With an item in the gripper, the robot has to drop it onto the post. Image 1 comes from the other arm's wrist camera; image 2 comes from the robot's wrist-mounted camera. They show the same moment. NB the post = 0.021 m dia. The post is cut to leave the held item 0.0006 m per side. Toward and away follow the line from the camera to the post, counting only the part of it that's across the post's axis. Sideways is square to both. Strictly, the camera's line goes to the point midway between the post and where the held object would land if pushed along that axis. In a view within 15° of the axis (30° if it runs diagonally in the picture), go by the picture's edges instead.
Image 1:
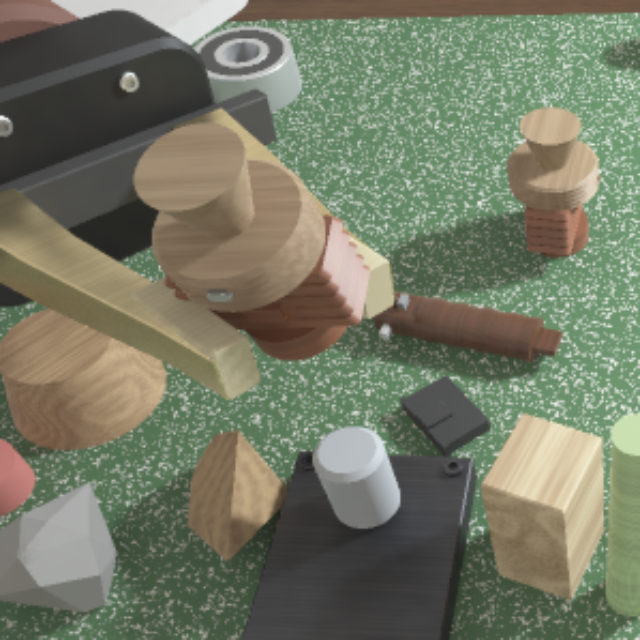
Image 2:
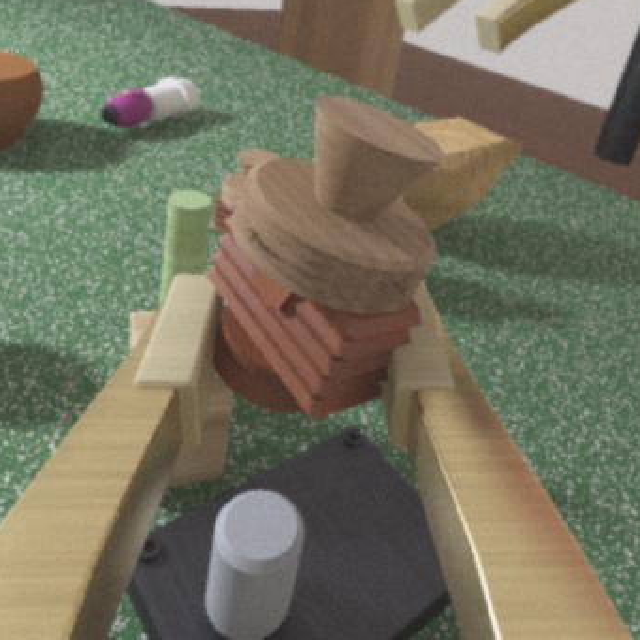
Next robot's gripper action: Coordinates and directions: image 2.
Swing the item's back end 12° left, pivoting on its lower end. Move the item 2.9 mm right and 2.5 mm away from the camera. Then guide it straight on.
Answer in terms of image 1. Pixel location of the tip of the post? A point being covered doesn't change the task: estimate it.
(347, 450)
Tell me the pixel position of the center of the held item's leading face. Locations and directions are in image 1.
(302, 317)
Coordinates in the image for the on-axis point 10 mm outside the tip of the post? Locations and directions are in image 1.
(338, 428)
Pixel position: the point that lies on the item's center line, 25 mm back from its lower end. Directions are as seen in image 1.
(254, 253)
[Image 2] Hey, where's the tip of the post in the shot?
(261, 524)
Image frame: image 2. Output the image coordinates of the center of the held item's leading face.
(274, 362)
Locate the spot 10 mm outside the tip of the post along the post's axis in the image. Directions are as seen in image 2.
(266, 494)
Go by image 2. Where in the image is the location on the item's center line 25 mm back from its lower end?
(321, 259)
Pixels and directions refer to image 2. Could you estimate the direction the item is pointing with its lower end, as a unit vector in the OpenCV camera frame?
[-0.39, 0.85, 0.35]
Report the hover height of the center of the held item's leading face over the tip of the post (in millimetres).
50.0
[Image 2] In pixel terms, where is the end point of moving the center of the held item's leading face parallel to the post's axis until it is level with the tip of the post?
(247, 532)
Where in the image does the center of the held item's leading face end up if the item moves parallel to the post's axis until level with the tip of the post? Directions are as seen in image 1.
(349, 439)
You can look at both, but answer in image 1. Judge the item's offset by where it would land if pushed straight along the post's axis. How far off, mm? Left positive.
-1.7 mm
